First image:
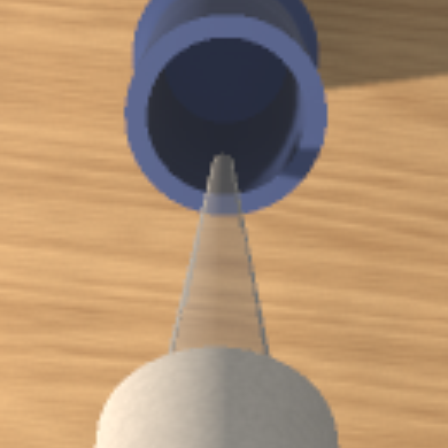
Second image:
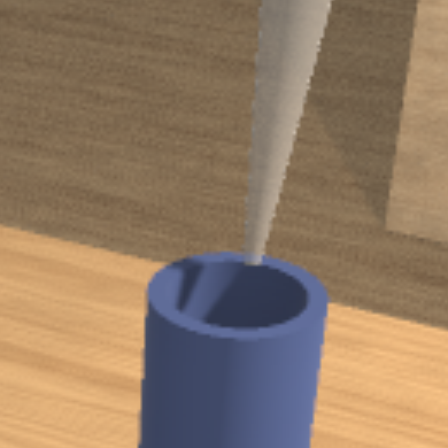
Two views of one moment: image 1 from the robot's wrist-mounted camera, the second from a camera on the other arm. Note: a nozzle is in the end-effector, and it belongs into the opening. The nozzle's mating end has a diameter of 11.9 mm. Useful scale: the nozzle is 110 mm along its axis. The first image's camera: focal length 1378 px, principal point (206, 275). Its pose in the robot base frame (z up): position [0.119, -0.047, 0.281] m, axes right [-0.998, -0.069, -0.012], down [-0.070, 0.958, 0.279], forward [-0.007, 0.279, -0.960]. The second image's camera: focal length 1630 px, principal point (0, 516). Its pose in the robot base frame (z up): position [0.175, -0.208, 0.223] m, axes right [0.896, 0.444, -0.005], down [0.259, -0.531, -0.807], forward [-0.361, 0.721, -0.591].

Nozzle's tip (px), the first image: (223, 162)
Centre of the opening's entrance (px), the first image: (225, 117)
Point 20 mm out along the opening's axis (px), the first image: (226, 149)
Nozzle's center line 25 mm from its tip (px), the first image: (220, 277)
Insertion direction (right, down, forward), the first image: [0.01, -0.28, 0.96]
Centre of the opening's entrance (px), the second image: (237, 293)
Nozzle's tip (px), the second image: (251, 263)
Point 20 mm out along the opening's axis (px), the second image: (250, 154)
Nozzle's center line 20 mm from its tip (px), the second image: (276, 114)
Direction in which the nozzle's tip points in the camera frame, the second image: [-0.11, 0.93, 0.35]
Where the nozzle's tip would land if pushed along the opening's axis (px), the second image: (249, 277)
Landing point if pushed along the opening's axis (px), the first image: (223, 159)

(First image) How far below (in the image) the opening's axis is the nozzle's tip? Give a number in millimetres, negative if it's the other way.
5.1

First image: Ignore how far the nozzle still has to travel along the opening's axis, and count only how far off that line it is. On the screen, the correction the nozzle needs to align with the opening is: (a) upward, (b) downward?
(a) upward

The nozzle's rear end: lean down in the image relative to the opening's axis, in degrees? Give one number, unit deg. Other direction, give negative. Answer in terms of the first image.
17

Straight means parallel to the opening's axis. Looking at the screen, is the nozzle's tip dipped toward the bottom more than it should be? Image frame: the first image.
No

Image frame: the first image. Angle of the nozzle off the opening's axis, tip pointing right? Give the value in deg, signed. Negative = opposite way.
0

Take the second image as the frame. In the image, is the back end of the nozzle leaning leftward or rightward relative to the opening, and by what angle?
Rightward, 4°

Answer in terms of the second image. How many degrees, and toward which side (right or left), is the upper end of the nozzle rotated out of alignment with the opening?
4° to the right
